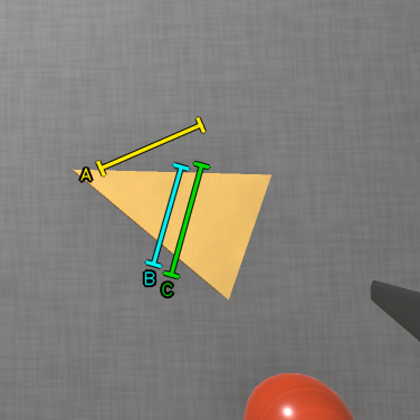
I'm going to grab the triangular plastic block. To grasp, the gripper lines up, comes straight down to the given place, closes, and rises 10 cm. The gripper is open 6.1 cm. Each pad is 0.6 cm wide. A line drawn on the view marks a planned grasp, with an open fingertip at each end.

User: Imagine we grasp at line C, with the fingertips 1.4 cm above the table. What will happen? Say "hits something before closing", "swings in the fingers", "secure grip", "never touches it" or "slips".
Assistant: secure grip
